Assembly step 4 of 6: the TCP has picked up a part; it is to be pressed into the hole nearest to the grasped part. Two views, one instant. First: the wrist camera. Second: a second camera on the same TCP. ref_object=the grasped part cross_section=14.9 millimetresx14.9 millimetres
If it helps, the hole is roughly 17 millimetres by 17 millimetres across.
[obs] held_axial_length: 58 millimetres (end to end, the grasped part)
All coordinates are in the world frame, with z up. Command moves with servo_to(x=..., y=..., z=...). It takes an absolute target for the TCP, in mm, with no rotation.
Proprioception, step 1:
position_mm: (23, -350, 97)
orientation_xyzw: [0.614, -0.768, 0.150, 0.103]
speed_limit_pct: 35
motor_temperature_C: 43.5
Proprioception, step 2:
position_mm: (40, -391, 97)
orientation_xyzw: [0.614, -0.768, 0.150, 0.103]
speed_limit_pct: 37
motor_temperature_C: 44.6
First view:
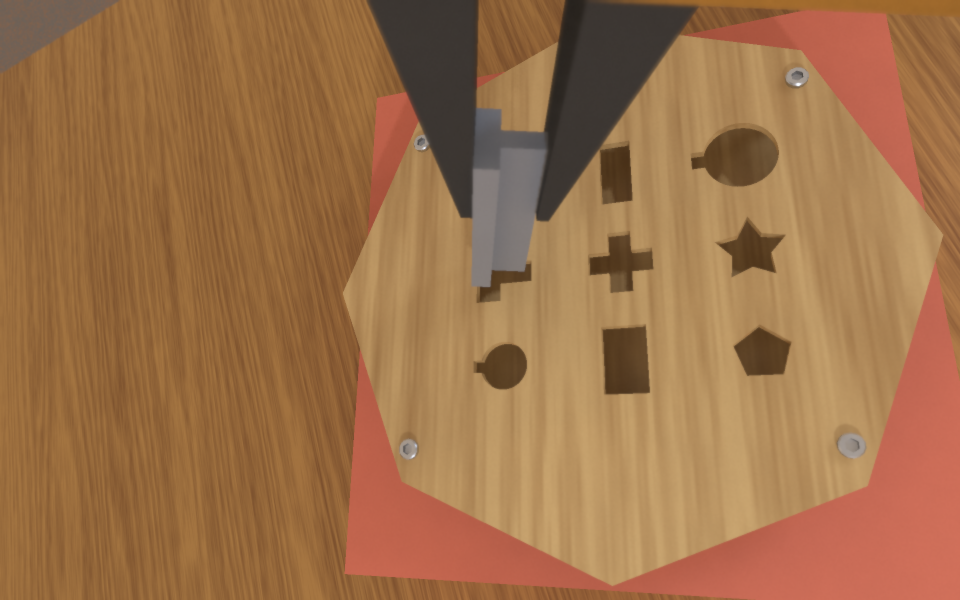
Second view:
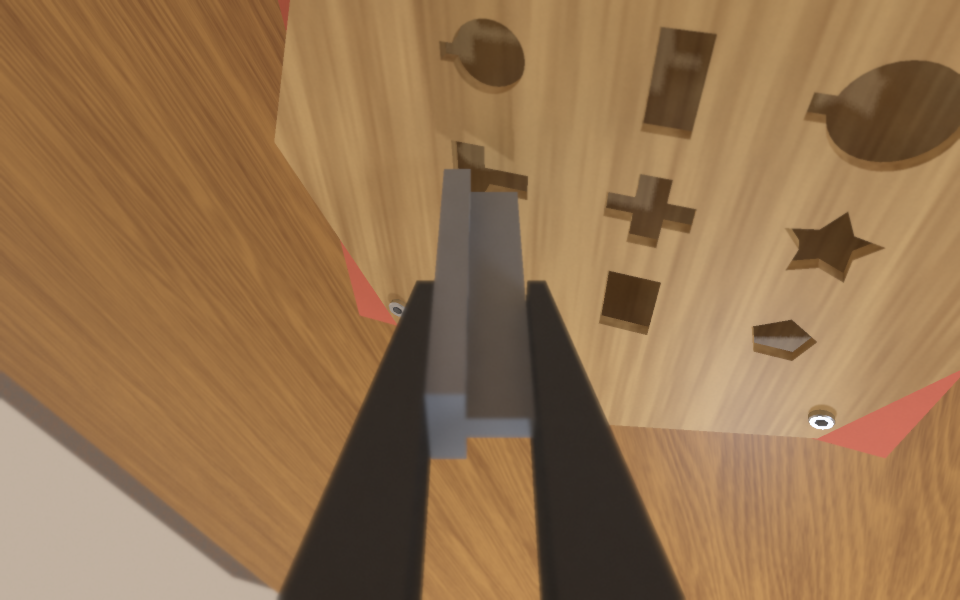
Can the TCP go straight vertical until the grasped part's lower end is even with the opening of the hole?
servo_to(x=40, y=-391, z=90)
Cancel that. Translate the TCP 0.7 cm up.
servo_to(x=40, y=-391, z=104)
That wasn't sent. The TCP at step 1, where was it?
(23, -350, 97)
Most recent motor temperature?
44.6 C
